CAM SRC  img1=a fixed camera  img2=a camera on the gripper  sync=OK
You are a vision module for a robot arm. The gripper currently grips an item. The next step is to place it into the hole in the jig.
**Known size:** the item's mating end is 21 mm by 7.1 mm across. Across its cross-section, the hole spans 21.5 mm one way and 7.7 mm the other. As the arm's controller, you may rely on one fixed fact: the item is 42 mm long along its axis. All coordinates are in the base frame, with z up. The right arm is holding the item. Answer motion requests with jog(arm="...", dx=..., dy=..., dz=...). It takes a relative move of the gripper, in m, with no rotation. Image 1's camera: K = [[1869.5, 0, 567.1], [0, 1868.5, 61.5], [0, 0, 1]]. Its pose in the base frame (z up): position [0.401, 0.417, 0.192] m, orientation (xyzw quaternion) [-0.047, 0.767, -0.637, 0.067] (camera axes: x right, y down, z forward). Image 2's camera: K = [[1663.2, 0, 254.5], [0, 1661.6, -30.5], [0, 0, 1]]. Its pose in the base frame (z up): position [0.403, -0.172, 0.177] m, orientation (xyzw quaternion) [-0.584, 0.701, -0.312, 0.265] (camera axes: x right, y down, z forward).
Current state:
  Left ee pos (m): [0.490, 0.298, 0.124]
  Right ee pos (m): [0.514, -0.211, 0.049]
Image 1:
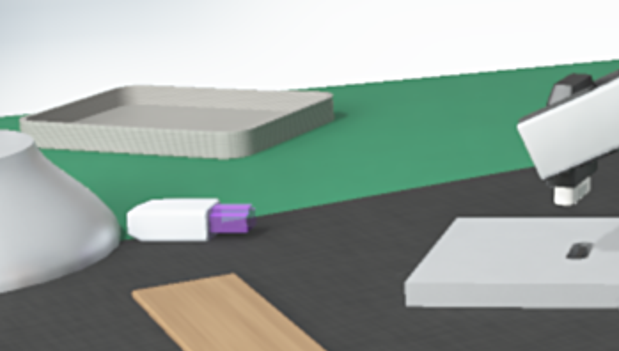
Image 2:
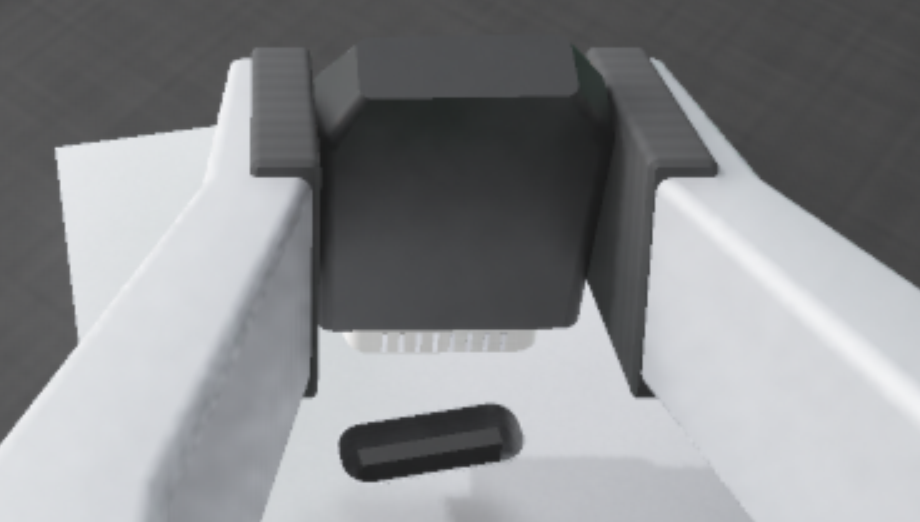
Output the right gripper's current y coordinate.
-0.211
